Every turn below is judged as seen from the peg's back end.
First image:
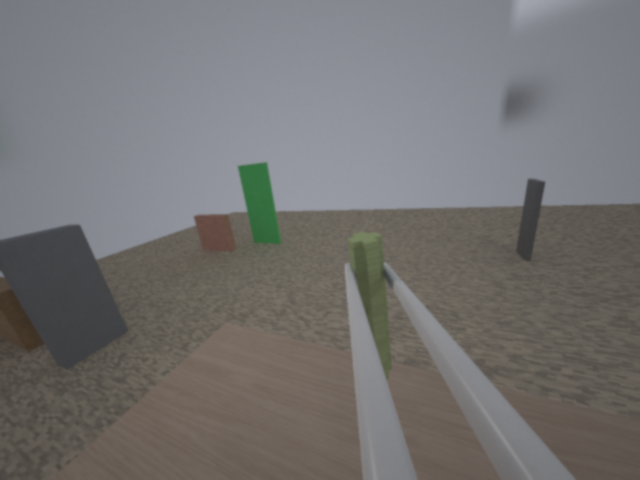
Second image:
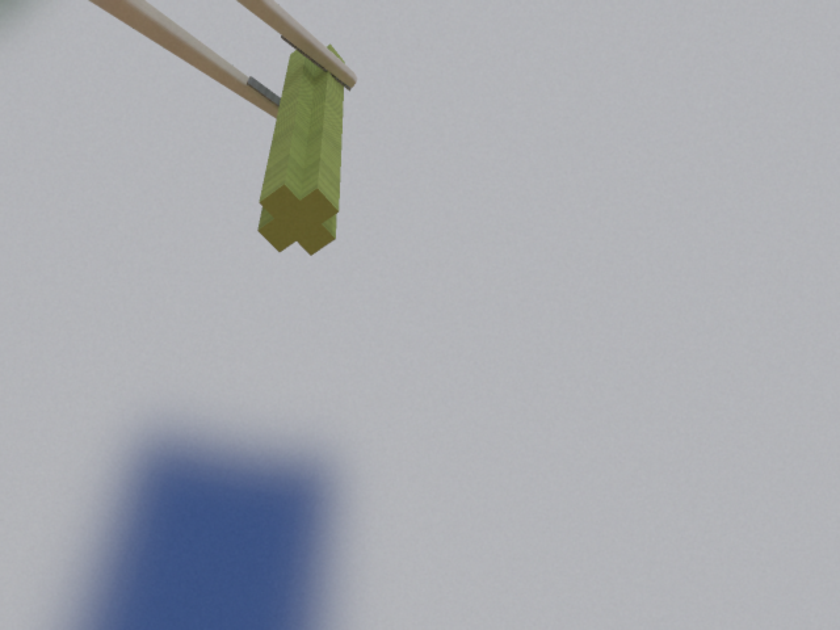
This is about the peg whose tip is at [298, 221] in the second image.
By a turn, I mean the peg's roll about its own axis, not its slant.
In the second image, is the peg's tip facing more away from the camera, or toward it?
Toward

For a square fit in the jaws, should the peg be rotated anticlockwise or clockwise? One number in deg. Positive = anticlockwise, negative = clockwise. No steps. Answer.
-15
